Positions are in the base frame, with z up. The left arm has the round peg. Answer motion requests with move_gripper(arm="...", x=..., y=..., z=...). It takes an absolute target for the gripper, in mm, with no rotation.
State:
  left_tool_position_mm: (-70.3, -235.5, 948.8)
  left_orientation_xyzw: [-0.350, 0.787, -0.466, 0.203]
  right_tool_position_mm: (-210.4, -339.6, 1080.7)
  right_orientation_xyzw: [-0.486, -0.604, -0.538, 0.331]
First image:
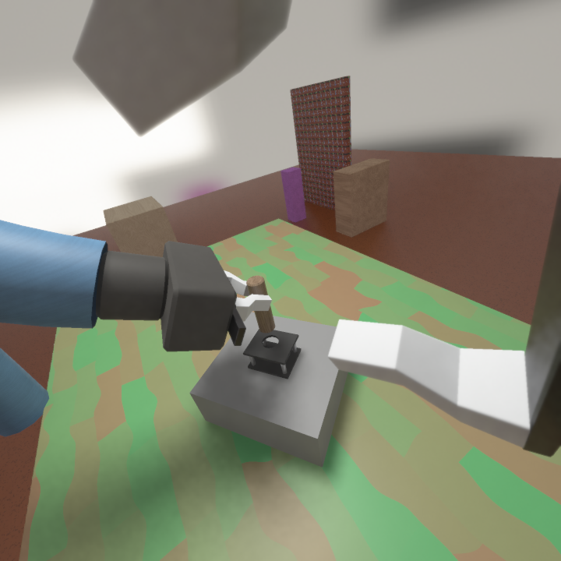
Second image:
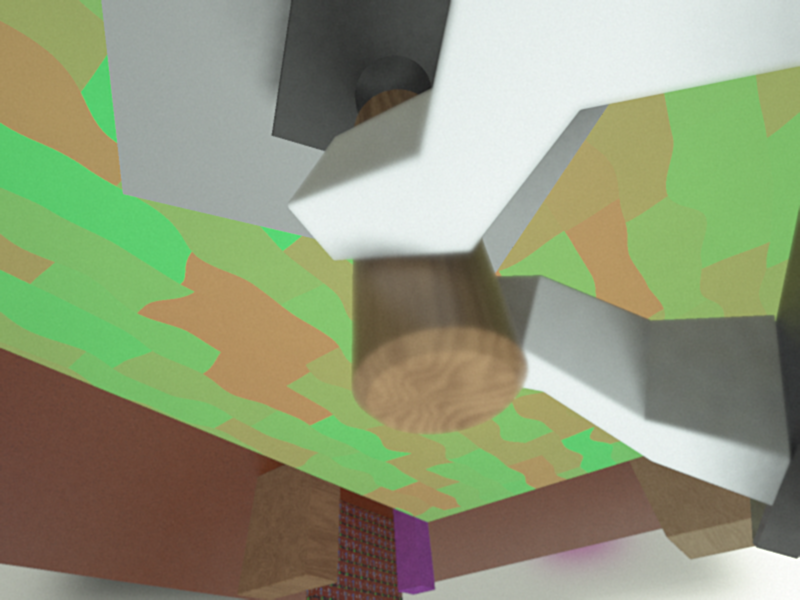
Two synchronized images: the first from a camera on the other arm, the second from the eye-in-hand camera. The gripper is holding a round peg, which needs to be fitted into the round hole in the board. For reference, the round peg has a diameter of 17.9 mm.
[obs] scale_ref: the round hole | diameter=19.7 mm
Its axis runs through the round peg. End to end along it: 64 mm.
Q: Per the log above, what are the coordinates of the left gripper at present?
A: (-70.3, -235.5, 948.8)

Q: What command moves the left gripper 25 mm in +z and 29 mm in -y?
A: move_gripper(arm="left", x=-70.3, y=-264.5, z=973.8)

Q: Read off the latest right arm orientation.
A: [-0.486, -0.604, -0.538, 0.331]
